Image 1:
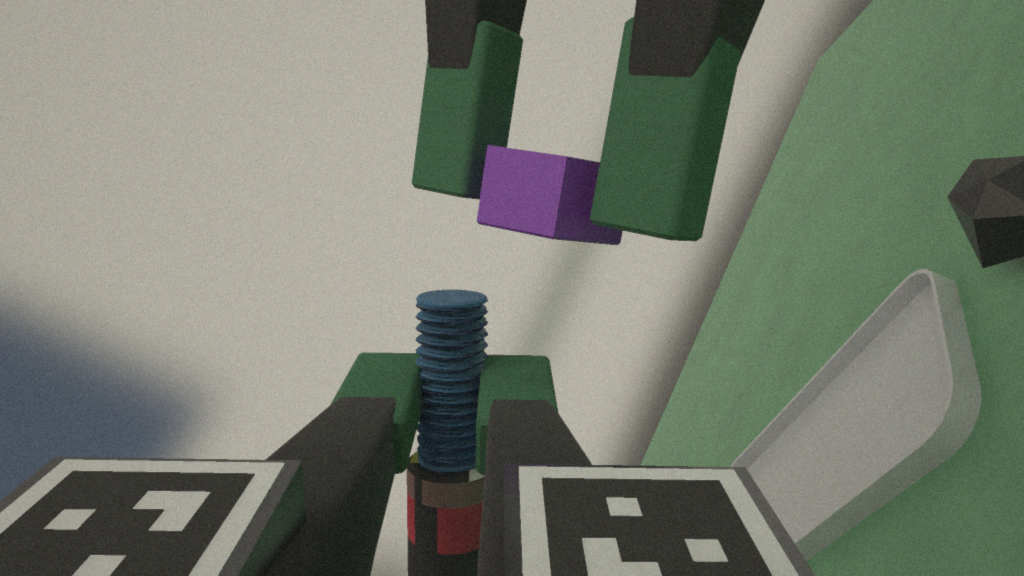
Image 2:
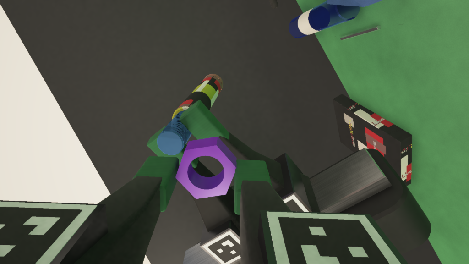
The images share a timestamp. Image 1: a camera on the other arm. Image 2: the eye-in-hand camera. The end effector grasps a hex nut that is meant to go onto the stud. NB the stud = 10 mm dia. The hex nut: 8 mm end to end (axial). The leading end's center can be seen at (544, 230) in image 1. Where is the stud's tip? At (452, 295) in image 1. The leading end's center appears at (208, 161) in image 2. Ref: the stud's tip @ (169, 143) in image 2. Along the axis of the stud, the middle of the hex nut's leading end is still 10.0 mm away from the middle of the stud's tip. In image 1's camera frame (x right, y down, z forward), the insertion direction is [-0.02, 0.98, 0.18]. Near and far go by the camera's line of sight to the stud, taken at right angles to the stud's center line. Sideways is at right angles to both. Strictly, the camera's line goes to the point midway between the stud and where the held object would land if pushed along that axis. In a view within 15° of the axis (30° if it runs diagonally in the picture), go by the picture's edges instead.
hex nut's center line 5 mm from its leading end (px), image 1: (551, 188)
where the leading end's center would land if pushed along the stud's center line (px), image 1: (542, 314)
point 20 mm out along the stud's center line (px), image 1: (452, 144)
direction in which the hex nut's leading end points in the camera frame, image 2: [0.00, -0.30, 0.96]
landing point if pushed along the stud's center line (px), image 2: (213, 148)
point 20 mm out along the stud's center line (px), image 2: (149, 171)
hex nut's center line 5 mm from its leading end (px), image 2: (206, 168)

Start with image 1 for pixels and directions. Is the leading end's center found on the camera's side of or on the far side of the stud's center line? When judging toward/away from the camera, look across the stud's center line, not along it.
camera's side

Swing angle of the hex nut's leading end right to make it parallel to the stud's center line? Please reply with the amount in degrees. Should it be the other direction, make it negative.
7.8

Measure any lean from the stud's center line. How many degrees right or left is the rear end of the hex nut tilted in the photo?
7.8° right.

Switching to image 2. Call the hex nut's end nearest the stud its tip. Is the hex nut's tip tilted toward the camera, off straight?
No.

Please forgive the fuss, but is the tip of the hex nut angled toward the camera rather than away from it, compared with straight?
No
